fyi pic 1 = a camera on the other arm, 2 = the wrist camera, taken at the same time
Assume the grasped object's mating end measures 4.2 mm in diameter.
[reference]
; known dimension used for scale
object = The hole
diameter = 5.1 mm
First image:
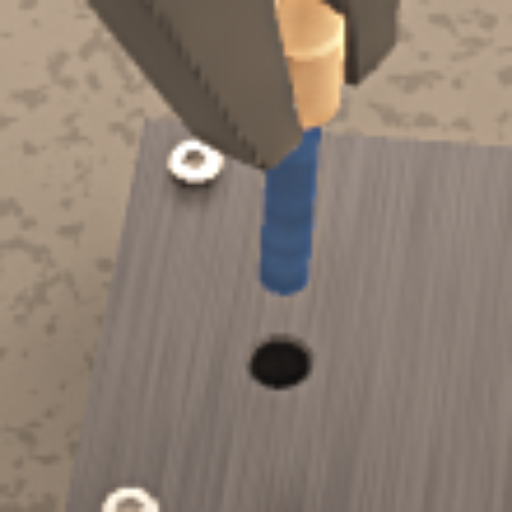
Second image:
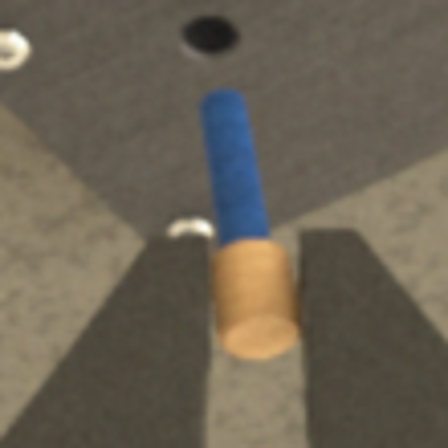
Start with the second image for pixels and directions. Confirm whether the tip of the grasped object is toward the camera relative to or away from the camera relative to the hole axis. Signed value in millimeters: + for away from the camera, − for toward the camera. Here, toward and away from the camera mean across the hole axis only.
-0.3

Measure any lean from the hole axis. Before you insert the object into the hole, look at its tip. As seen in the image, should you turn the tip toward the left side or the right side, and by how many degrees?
The right side, 6 degrees

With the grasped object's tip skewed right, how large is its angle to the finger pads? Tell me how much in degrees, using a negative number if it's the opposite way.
-6
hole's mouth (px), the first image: [279, 361]
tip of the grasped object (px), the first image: [283, 276]
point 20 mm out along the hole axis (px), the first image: [273, 209]
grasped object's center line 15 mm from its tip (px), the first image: [293, 145]
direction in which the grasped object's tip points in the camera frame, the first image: [-0.02, 0.66, 0.75]
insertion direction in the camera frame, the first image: [0.05, 0.60, 0.80]
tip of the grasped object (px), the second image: [222, 105]
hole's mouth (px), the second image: [209, 38]
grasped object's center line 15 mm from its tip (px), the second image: [242, 222]
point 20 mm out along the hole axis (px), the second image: [208, 183]
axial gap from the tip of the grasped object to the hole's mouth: 10.1 mm
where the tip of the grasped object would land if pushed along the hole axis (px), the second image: [221, 36]
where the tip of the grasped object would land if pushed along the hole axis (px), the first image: [286, 350]
